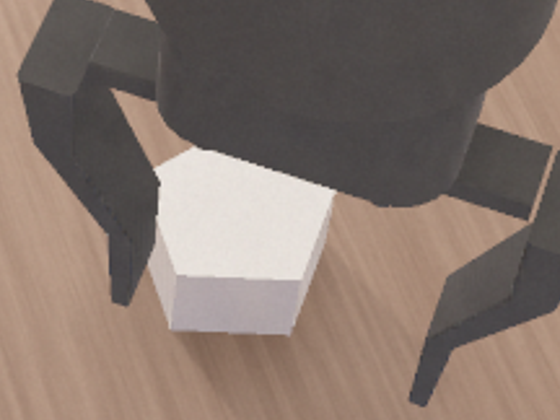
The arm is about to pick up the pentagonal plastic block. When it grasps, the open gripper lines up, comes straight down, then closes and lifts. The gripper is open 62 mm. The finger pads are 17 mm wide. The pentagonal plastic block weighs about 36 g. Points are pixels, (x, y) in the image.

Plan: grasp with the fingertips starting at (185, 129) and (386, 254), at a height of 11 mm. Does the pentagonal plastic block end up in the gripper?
Yes
